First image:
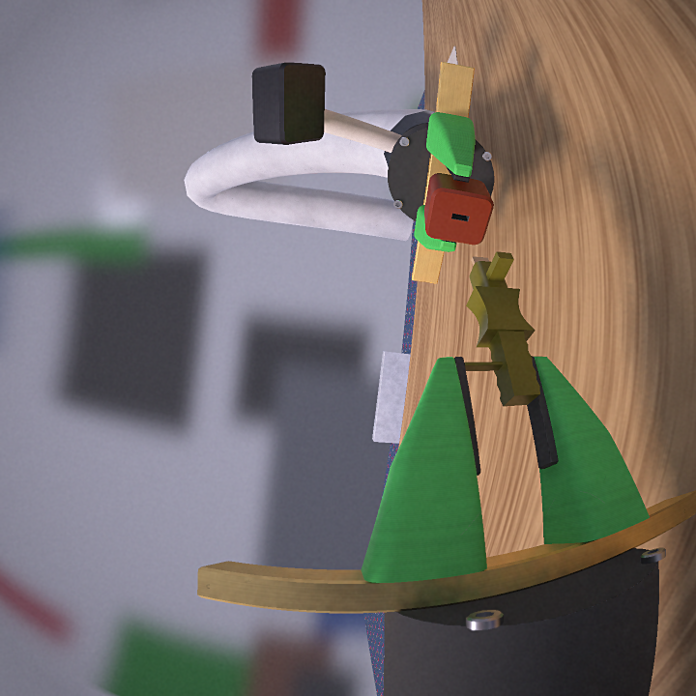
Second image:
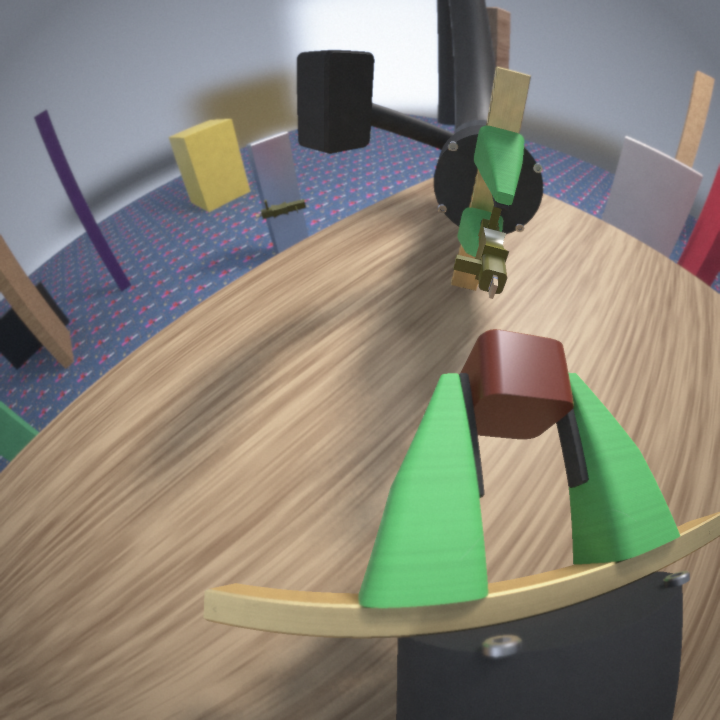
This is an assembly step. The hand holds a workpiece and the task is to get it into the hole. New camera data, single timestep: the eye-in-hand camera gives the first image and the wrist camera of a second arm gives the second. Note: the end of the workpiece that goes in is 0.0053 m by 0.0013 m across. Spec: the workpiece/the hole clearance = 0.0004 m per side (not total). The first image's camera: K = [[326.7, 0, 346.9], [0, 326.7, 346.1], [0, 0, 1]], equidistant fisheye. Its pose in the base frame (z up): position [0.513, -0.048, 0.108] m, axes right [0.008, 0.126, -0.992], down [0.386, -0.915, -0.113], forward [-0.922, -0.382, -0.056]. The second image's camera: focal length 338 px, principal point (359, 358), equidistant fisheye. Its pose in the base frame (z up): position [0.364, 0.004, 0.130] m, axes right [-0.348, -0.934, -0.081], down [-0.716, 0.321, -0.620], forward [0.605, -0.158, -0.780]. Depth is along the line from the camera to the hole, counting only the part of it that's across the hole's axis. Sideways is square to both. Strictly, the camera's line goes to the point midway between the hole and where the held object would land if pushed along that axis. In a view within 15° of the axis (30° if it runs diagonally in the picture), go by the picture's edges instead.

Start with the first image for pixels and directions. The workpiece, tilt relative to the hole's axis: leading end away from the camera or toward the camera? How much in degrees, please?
toward, 10 degrees
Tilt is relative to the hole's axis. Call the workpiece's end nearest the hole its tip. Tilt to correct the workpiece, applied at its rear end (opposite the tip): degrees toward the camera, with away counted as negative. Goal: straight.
10°
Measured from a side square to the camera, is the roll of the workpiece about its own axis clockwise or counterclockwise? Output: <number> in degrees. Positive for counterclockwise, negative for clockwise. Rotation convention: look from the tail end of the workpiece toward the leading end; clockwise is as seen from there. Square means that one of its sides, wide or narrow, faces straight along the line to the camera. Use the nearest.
-32
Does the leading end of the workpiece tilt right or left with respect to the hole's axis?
left
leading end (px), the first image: (479, 258)
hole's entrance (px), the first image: (460, 217)
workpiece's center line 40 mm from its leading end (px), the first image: (516, 380)
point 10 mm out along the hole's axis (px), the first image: (463, 231)
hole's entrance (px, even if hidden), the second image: (506, 358)
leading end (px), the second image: (493, 292)
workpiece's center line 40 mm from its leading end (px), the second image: (488, 233)
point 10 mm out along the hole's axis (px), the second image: (503, 326)
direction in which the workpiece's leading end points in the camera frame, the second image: [-0.27, 0.72, -0.64]
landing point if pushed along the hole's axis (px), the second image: (501, 365)
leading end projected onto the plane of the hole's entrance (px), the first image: (468, 218)
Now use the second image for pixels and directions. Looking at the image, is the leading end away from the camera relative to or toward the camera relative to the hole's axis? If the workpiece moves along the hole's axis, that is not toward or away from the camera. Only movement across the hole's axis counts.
away
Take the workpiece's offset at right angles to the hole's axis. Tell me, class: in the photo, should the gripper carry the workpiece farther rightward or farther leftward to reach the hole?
It should carry it farther rightward.
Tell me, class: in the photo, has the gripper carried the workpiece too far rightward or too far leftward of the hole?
It has carried it too far leftward.
